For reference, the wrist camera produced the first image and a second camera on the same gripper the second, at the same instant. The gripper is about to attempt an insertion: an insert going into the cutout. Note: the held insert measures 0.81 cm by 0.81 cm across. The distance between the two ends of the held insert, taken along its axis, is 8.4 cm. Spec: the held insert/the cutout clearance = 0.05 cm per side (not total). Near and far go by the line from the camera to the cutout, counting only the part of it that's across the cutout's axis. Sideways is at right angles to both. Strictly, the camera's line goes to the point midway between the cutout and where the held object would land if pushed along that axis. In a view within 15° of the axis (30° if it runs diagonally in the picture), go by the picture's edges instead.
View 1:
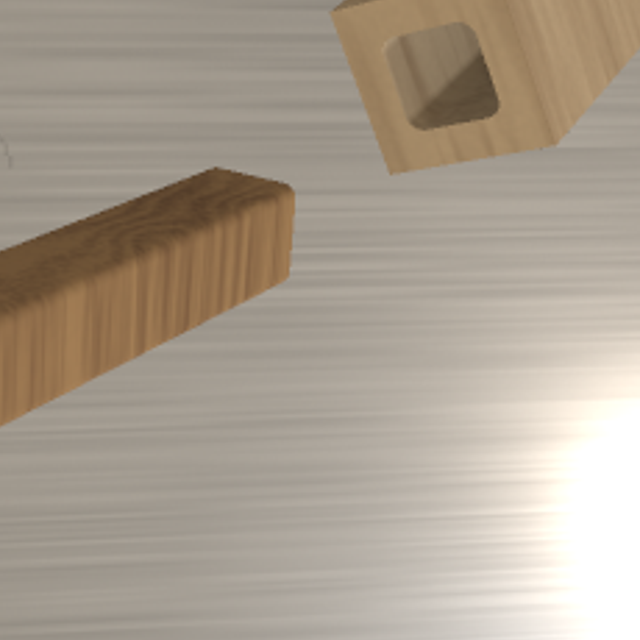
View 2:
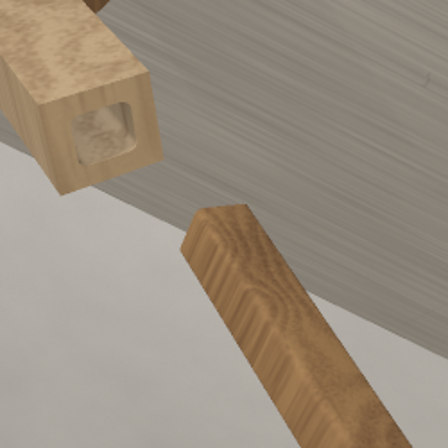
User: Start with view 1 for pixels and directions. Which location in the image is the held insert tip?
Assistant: (248, 224)
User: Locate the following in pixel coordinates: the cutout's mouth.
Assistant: (440, 77)
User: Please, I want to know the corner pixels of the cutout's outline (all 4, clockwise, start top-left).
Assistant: (377, 40), (470, 18), (504, 115), (411, 133)
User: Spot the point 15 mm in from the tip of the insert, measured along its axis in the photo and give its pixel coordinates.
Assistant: (139, 273)
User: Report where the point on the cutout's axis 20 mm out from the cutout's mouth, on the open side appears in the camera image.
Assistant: (341, 172)
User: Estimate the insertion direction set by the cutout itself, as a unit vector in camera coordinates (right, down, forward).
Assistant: [0.57, -0.46, 0.68]
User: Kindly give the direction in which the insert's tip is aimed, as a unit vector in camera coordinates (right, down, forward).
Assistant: [0.63, -0.25, 0.73]
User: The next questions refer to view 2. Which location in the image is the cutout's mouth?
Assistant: (104, 133)
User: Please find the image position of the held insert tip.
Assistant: (213, 226)
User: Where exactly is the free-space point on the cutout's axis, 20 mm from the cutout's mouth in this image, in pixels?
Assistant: (159, 201)
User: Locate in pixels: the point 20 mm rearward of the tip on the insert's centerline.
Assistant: (284, 336)
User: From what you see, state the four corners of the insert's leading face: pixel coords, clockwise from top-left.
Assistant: (196, 207), (249, 201), (229, 244), (176, 252)
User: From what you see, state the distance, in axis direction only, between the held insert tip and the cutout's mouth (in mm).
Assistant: 29
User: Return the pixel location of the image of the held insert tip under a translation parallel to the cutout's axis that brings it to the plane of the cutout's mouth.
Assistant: (129, 127)
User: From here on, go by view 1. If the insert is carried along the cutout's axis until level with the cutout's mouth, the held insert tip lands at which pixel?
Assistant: (401, 82)
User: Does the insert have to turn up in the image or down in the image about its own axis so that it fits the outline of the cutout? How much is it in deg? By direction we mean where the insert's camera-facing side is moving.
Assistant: 21.1° up
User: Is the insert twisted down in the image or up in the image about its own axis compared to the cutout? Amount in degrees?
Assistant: 21.1° down
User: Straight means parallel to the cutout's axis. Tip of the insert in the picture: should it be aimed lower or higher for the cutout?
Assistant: higher
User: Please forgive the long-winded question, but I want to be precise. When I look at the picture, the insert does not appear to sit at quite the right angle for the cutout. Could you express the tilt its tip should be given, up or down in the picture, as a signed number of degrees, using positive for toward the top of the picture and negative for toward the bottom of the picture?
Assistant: +10.5°
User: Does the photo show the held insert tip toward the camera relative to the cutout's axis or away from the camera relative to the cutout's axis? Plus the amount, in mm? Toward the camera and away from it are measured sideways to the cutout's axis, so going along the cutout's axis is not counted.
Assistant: 3 mm away
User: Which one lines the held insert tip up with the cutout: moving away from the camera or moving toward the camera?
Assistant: toward
